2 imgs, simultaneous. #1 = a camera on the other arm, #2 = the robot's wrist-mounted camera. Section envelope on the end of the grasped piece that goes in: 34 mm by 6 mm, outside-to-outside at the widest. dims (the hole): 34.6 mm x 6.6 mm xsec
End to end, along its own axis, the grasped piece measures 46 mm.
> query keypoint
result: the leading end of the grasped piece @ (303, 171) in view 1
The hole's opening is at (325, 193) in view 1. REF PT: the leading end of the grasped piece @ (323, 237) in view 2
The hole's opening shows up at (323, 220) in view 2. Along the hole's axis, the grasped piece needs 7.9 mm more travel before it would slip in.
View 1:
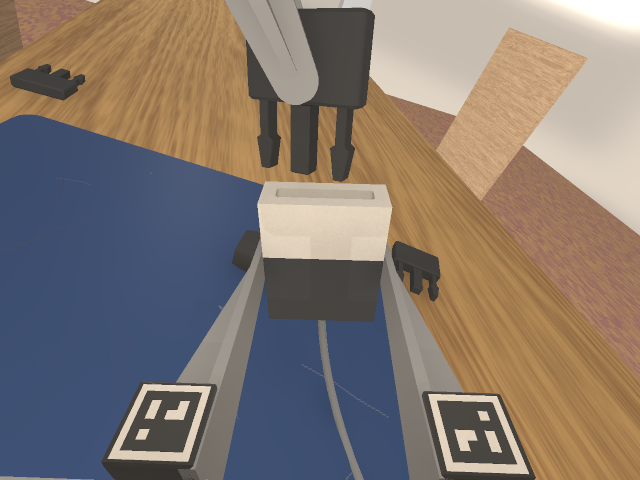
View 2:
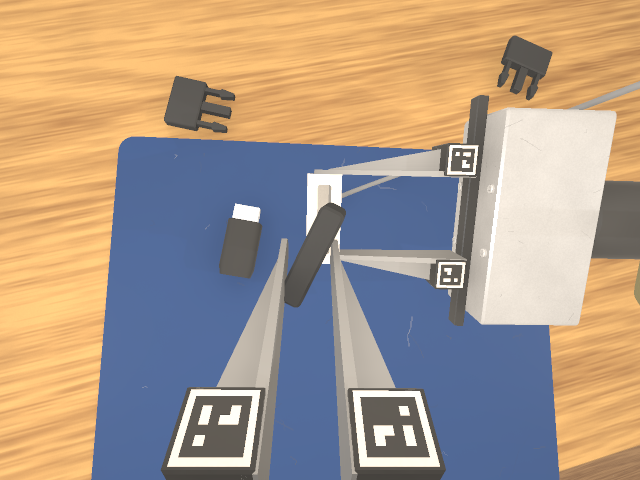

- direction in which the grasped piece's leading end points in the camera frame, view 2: [0.11, -0.17, 0.98]
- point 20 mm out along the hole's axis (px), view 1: (326, 137)
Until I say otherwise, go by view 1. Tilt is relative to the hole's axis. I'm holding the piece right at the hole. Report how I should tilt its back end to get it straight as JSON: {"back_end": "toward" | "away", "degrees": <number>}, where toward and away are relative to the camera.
{"back_end": "toward", "degrees": 8}
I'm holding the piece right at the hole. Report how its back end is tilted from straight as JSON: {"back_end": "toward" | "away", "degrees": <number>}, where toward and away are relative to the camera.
{"back_end": "away", "degrees": 8}
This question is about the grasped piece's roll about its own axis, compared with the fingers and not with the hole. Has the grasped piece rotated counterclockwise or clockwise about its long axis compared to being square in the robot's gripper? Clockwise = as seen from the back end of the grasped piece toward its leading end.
clockwise
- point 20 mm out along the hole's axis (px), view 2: (325, 226)
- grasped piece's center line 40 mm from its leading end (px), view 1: (306, 34)
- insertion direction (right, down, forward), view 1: [-0.02, 0.81, 0.58]
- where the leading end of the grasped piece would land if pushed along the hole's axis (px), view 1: (303, 192)
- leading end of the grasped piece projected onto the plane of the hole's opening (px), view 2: (322, 234)
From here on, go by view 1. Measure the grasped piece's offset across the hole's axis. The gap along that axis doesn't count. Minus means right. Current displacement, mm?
7 mm
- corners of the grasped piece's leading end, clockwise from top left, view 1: (260, 166), (270, 162), (348, 177), (341, 182)
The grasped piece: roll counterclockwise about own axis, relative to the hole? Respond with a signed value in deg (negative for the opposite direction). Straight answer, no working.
-25
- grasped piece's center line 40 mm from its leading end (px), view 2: (311, 255)
